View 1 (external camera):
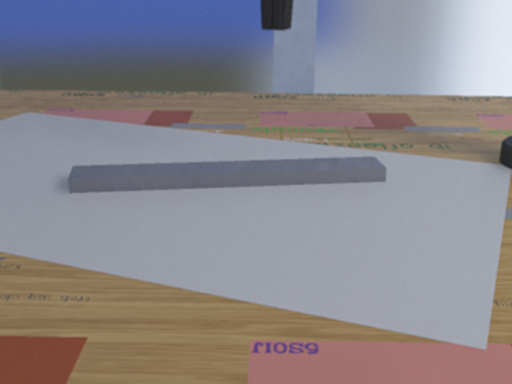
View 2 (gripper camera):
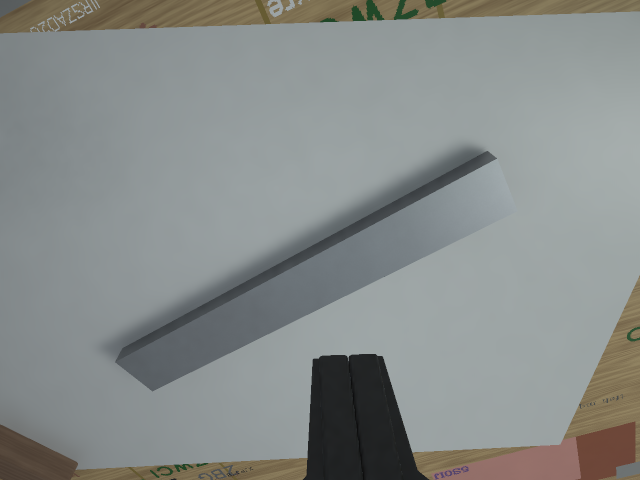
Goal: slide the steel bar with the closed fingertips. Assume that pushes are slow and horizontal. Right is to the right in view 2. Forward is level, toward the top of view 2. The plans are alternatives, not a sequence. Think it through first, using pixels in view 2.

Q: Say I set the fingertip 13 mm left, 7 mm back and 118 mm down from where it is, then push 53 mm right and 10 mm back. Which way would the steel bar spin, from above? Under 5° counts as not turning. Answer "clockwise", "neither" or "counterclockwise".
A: Center of mass: (296, 287)
Path: (304, 220) to (395, 234)
Looking along the push, its line passes 49 mm left of the center of mass.
Pushing on the left turns it clockwise.
Answer: clockwise

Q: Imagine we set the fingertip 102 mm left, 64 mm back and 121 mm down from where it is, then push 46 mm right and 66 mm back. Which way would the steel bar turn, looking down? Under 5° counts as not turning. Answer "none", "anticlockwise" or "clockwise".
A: Center of mass: (296, 287)
Path: (166, 299) to (247, 369)
Looking along the push, its line passes 73 mm right of the center of mass.
Pushing on the right turns it counterclockwise.
Answer: anticlockwise
